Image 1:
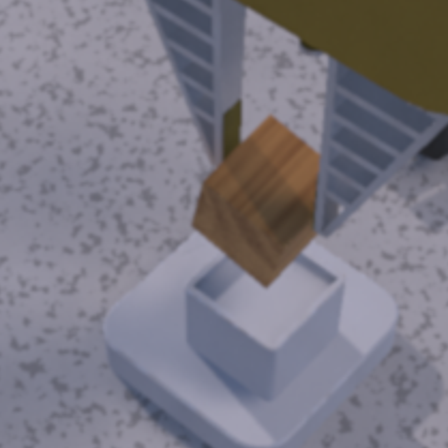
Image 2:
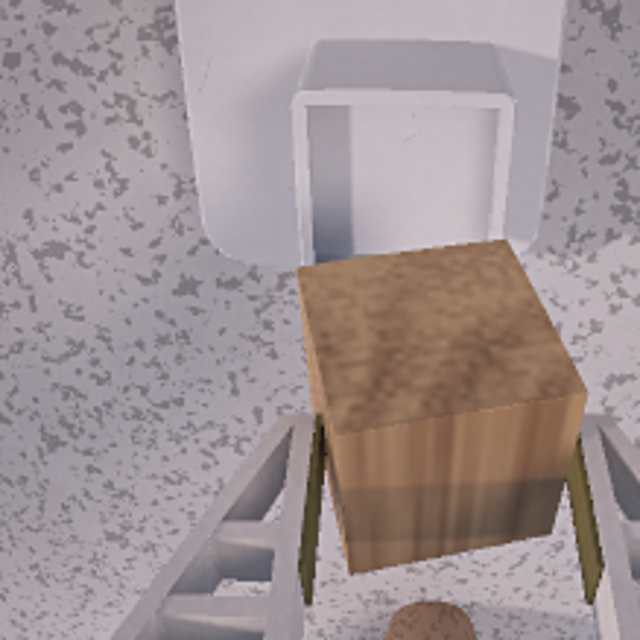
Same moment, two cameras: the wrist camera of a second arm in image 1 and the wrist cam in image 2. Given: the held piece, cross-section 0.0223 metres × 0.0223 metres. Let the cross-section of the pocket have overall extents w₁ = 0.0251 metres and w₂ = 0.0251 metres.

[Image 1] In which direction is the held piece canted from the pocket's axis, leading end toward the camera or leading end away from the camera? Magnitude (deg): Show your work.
If it were straight, the held piece would be seen about 38° from end-on
It's seen about 26° from end-on
Its tail end leans 38 - 26 = 12° toward the camera, so its leading end points away from the camera
=> away, 12 deg
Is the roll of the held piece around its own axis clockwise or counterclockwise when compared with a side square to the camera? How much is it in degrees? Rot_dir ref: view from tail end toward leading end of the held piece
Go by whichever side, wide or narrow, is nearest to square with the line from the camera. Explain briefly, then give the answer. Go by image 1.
Across its leading end, its midline runs from (222,193) to (297,256)
Square to the camera, that would run from (213,207) to (306,242)
So it's rolled about 21° clockwise
=> clockwise, 21 deg
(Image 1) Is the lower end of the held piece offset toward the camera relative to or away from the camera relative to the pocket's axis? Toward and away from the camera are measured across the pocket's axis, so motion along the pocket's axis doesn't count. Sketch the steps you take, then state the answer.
Image 1: leading end at (260,224), pocket at (265,281)
Image 2: leading end at (403,330), pocket at (402,190)
Let g be the gap along the axis, d the offset away from image 1's camera, and s the offset to the right in image 1
s ≈ -2.1 mm
In image 1 it looks 12.8 mm out along the axis: 0.58 g + 0.82 d = 12.8
In image 2 it looks 15.7 mm out along the axis: 0.45 g - 0.71 d - 0.54 s = 15.7
Solving: g = 26.9 mm, d = -3.4 mm
=> toward
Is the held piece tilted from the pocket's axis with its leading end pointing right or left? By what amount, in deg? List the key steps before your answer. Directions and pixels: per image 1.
Leading end at (260,224)
20 mm back along its center line: (274,186)
If it were straight, that would be at (263,167)
The difference has a component of 12.6 px right
At about 4.7 px/mm, that's 12.6 / 4.7 = 2.7 mm
Its tail end leans asin(2.7 / 20) = 8° that way, so its leading end points left
=> left, 8 deg
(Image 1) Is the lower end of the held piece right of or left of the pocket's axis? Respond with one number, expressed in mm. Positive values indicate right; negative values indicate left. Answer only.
-2.1
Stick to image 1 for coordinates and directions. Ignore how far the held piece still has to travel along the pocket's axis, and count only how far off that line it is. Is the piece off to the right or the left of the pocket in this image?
The left
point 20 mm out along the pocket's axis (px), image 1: (268,232)
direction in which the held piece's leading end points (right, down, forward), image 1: [-0.16, 0.35, 0.92]
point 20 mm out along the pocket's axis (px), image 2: (401,268)
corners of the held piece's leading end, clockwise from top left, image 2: (295,267), (506,238), (490,383), (312,413)
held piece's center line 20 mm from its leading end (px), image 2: (450,467)
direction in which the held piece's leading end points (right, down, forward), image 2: [-0.24, -0.78, 0.58]
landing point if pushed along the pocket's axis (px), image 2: (404,215)
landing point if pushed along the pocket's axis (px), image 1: (256,292)
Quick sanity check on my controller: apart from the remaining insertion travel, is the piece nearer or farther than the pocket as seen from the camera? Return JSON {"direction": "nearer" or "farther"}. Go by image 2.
{"direction": "farther"}
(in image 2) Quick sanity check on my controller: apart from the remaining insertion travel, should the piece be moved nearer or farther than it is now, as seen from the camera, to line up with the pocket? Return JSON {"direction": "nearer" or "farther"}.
{"direction": "nearer"}
